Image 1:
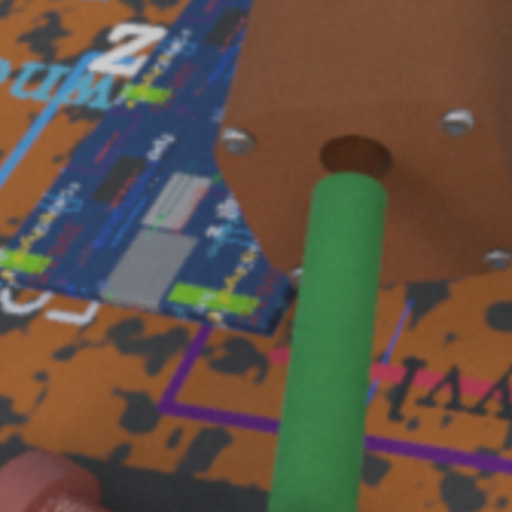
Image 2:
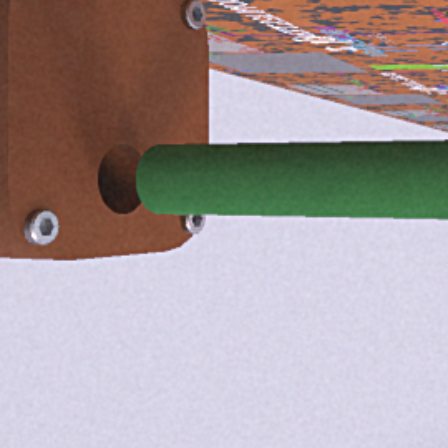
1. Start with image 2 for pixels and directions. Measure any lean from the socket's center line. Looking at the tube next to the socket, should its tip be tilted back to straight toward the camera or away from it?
Its tip should be tilted back toward the camera.
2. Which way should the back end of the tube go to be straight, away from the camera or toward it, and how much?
Away from the camera, 2 degrees.
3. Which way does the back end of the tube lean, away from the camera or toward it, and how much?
Toward the camera, 2 degrees.
